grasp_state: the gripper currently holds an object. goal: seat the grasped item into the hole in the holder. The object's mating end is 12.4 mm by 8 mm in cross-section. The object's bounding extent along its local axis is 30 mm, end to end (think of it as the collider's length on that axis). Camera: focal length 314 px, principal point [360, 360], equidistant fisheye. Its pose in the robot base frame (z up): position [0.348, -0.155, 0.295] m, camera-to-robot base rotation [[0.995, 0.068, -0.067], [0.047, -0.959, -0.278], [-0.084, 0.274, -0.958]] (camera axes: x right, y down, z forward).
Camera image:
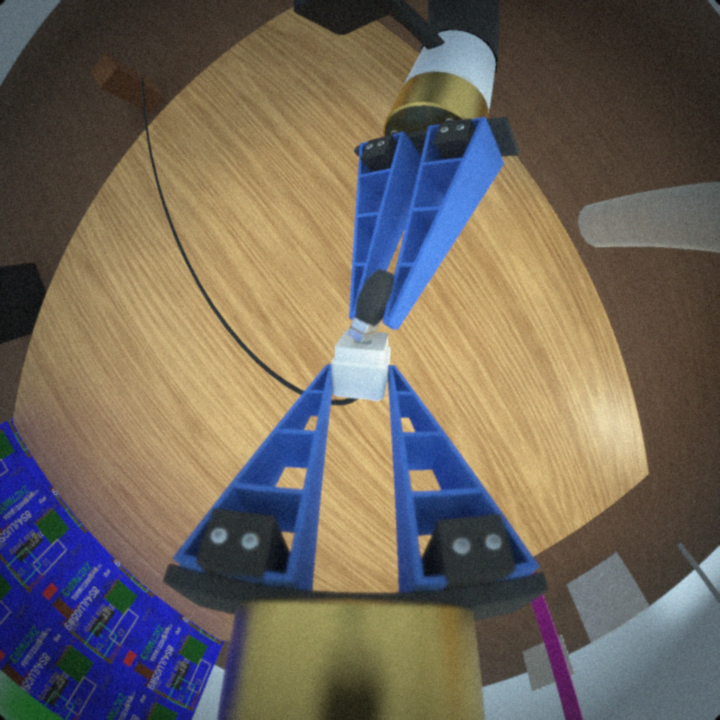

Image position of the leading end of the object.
[360, 336]

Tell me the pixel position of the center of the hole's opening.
[363, 339]

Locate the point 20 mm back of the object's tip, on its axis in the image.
[377, 294]

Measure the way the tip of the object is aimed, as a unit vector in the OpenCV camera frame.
[-0.34, 0.85, 0.39]

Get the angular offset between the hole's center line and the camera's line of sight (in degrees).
71

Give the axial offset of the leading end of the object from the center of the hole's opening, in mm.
3.8

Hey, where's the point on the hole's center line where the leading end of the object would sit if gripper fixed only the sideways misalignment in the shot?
[363, 331]

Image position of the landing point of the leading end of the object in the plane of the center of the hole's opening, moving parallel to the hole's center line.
[360, 344]

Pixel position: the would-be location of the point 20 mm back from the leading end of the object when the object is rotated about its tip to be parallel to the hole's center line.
[362, 291]

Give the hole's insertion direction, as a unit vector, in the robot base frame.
[0.00, -0.99, -0.12]

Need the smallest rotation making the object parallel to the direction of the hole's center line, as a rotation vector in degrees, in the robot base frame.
[0, -2, 18]

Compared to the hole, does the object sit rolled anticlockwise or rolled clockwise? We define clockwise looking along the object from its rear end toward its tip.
Clockwise

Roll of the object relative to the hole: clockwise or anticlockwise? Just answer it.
Clockwise

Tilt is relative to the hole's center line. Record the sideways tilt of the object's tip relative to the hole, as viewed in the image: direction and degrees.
Left, 18°

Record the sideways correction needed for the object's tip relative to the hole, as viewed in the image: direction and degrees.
Right, 18°

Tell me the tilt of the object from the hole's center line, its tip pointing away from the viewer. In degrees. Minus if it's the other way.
1

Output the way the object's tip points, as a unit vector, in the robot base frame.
[-0.31, -0.94, -0.11]

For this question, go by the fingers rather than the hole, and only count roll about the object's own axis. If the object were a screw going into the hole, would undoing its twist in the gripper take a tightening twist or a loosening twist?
It would take a tightening twist of 11 degrees.

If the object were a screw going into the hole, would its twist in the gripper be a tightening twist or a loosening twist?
It would be a loosening twist of 11 degrees.

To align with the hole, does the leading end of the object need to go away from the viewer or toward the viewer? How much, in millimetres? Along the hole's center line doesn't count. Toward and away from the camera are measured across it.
7.5 mm away

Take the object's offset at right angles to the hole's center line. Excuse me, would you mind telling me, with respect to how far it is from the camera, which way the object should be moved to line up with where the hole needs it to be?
Farther from the camera

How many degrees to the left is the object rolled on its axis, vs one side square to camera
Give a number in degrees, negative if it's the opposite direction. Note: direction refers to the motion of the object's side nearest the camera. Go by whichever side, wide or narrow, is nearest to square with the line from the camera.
25
